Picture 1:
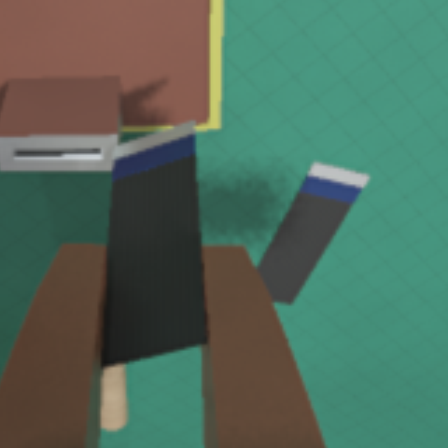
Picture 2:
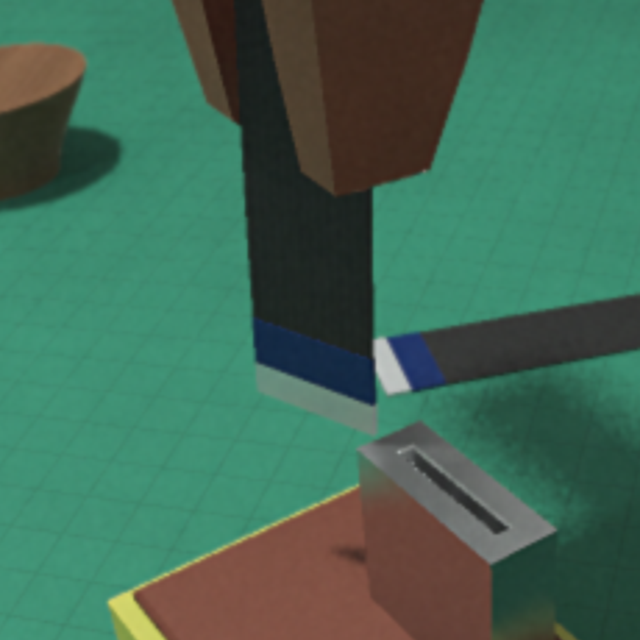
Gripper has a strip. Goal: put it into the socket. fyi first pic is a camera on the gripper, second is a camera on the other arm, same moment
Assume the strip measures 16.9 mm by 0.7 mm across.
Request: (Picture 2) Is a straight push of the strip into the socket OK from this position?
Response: Not yet. Swing the strip's tail end 2° left, pivoting on its tip. Roll it 22° clockwise, as seen from its tail end. Move the strip 14.7 mm right and 14.2 mm towards the camera. Then guide it straight in.
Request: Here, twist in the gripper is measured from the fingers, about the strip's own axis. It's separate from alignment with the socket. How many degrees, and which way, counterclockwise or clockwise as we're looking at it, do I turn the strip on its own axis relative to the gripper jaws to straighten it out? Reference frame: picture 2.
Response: 24 degrees clockwise
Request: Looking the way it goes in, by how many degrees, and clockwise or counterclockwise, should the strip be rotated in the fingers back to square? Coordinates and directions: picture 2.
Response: It should be rotated 24° clockwise back to square.
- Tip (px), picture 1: x=154, y=135
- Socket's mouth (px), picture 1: x=56, y=153
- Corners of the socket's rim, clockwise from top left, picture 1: x=13, y=151, x=100, y=149, x=100, y=156, x=14, y=157
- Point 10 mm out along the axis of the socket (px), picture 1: x=51, y=184
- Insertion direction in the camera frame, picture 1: [-0.02, -0.49, 0.87]
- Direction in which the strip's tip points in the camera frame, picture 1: [-0.01, -0.52, 0.85]
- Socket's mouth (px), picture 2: x=452, y=487
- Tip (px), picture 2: x=315, y=411
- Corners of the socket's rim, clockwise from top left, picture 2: x=400, y=451, x=412, y=446, x=509, y=526, x=496, y=532
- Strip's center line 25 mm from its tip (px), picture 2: x=306, y=216
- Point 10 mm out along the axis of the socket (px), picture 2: x=450, y=412
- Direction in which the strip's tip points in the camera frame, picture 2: [-0.05, 0.78, 0.62]
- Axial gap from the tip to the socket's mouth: 1.4 mm
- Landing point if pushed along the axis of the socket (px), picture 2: x=316, y=421
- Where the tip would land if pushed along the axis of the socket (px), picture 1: x=154, y=130
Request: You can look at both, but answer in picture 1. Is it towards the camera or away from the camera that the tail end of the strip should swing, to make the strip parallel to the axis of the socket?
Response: Towards
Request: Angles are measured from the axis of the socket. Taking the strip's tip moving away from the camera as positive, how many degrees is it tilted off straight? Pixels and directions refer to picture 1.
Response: -2°
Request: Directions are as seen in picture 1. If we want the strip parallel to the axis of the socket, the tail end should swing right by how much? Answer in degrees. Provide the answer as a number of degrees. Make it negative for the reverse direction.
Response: 1
